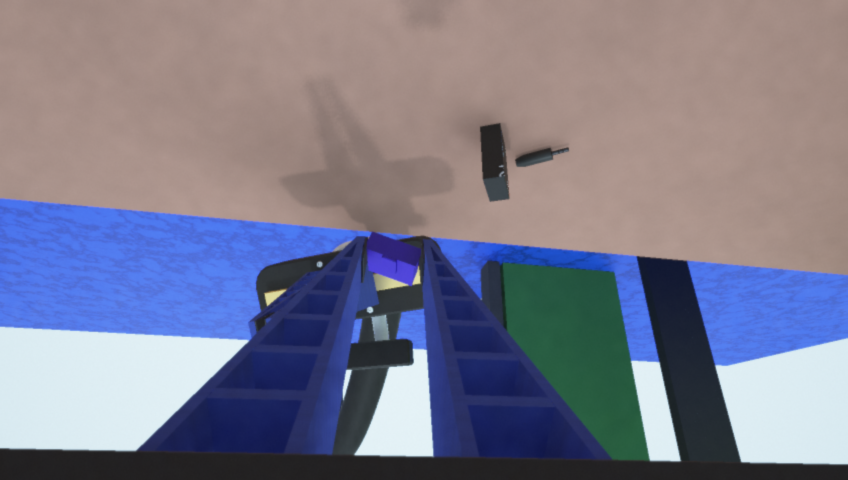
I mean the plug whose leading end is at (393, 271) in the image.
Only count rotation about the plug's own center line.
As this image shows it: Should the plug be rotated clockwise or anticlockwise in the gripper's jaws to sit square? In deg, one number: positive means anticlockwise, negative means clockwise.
18.8
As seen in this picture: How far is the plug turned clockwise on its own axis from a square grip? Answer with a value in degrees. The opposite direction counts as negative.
18.8
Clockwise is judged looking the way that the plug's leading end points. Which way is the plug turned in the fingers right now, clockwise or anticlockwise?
Clockwise
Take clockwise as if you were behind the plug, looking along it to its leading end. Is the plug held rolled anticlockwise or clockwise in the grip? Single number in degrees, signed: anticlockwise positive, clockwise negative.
-18.8
